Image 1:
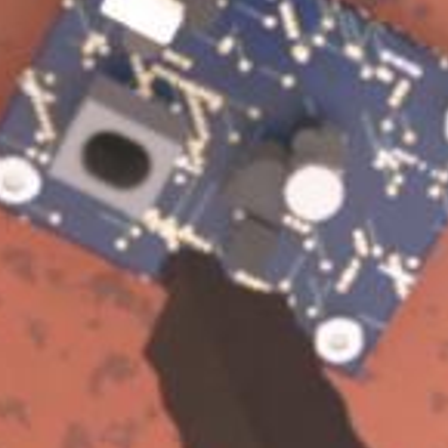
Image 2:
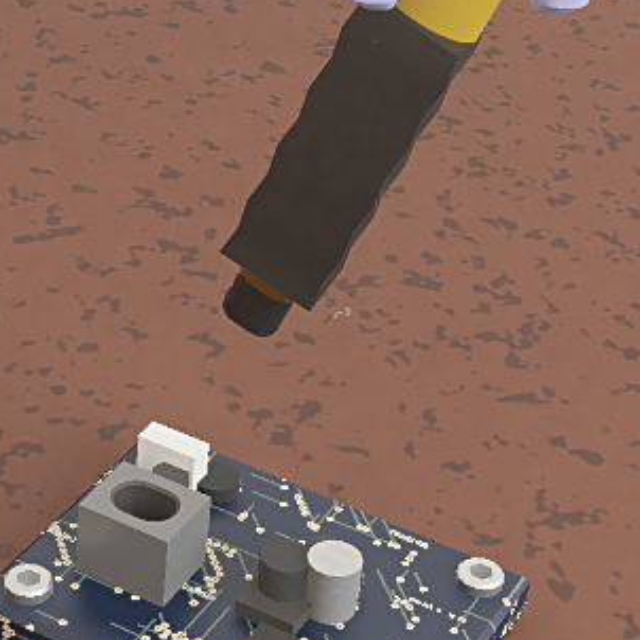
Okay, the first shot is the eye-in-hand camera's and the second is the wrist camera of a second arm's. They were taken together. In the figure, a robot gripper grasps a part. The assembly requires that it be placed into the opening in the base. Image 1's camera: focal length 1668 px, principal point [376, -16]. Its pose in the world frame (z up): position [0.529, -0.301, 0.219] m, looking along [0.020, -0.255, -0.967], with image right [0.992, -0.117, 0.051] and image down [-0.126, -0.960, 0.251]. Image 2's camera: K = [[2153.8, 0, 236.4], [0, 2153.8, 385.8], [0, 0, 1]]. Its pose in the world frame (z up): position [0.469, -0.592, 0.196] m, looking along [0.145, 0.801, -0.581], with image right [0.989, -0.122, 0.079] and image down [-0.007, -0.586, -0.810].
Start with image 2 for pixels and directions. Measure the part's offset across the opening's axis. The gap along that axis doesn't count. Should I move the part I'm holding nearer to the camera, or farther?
I should move it farther.

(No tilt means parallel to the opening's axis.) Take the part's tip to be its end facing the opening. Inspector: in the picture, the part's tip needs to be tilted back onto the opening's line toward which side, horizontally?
Right

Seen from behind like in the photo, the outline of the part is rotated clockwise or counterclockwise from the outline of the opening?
counterclockwise

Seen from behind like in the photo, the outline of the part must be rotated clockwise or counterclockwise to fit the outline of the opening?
clockwise

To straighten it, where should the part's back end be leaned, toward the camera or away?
It should be leaned away from the camera.
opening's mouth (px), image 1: [115, 160]
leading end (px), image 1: [190, 269]
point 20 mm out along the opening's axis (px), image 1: [98, 221]
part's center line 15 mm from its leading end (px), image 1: [227, 350]
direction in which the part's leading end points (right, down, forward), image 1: [-0.35, -0.41, 0.84]
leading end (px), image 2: [249, 316]
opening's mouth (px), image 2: [145, 500]
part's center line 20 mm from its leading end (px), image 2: [314, 203]
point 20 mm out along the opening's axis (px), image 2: [153, 377]
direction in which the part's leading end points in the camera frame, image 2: [-0.38, 0.63, 0.68]
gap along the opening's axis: 31.0 mm
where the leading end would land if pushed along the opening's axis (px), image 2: [229, 511]
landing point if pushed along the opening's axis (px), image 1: [204, 168]
